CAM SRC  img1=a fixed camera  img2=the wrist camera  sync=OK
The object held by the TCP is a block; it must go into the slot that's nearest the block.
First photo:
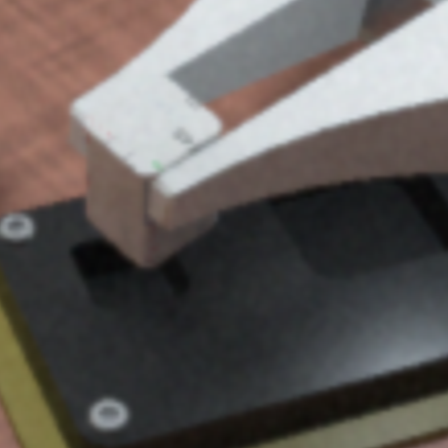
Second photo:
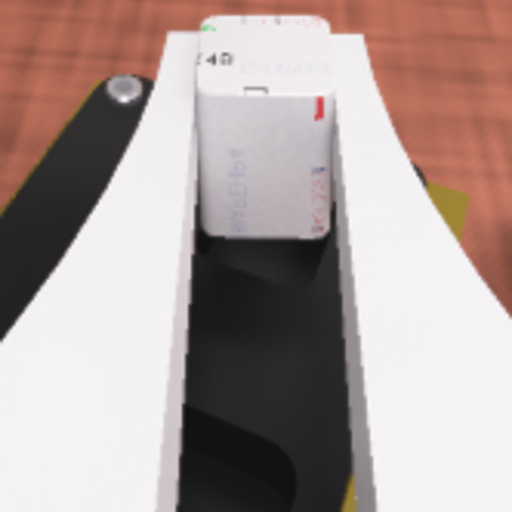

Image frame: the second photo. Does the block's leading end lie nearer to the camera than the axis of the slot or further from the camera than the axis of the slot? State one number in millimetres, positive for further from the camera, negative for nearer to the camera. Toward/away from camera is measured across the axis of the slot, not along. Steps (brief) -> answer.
The second photo: leading end at (265, 192), slot at (268, 224)
The first photo: leading end at (151, 218), slot at (130, 267)
Let g be the gap along the axis, d the offset away from the second photo's camera, and s the offset to the right in the second photo
s ≈ -0.8 mm
In the second photo it looks 4.4 mm out along the axis: 0.63 g + 0.77 d = 4.4
In the first photo it looks 8.9 mm out along the axis: 0.71 g - 0.45 d + 0.55 s = 8.9
Solving: g = 11.0 mm, d = -3.3 mm
Answer: -3.3
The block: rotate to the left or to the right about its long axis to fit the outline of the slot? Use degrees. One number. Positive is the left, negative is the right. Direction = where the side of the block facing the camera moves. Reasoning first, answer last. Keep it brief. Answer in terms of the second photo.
Across its leading end, its midline runs from (203, 191) to (327, 193)
Matched to the slot, that would run from (208, 176) to (324, 208)
So it's rolled about 19° to the right
Answer: 19
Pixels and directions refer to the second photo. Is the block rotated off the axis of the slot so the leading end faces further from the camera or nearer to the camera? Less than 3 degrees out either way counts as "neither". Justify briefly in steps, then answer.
If it were straight, the block would be seen about 41° from end-on
It's seen about 47° from end-on
Its upper end leans 47 - 41 = 6° further from the camera, so its leading end points nearer to the camera
Answer: nearer
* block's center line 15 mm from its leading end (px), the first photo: (151, 160)
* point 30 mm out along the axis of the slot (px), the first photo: (137, 141)
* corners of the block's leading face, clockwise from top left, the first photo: (81, 214), (156, 165), (221, 221), (145, 272)
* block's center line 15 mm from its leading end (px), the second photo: (264, 107)
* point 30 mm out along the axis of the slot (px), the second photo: (280, 76)
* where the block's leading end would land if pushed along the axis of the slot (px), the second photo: (261, 242)
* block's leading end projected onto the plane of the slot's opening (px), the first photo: (148, 262)
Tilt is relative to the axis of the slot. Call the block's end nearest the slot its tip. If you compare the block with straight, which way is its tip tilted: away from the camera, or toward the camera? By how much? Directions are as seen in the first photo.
Away from the camera, 6 degrees
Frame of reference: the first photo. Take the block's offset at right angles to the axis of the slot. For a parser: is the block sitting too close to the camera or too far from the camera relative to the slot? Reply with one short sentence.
It is too far from the camera.
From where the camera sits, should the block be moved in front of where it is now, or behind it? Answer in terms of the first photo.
in front
